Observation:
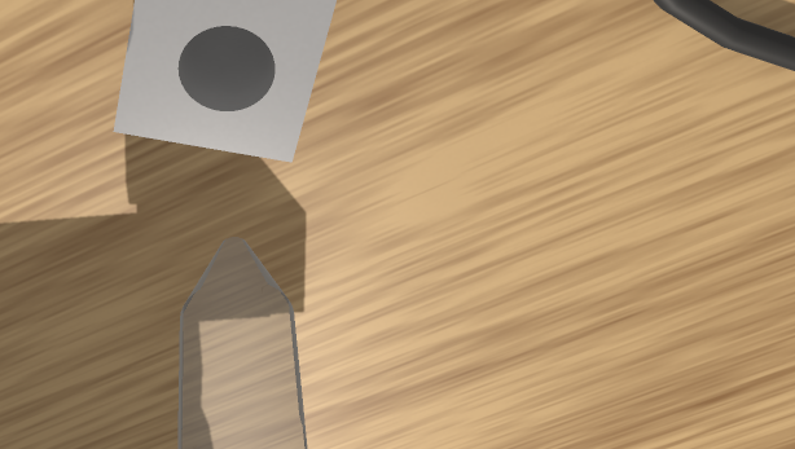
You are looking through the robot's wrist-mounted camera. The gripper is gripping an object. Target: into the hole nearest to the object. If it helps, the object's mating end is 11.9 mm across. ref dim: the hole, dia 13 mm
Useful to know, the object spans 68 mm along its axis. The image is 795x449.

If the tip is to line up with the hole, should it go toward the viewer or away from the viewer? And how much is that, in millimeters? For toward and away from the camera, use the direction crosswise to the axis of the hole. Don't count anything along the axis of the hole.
5.8 mm toward
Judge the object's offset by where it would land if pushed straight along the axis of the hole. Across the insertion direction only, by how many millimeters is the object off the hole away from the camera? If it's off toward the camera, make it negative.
+5.8 mm
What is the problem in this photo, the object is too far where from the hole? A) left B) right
B
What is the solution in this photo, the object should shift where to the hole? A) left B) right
A
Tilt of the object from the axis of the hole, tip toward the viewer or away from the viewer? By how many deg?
7° toward
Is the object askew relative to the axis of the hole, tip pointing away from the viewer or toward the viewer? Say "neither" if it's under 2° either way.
Toward
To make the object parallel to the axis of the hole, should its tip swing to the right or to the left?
Right
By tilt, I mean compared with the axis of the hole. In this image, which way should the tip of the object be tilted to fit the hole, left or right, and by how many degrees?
Right, 2 degrees
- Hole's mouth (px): (226, 69)
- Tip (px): (234, 246)
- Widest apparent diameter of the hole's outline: 97 px
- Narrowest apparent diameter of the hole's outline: 85 px
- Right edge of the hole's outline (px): (275, 70)
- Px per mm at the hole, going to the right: 7.4
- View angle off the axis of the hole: 28°
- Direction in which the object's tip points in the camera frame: [-0.05, -0.62, 0.78]
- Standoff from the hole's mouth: 30.9 mm
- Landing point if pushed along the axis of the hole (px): (235, 107)
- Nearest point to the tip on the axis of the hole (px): (223, 203)
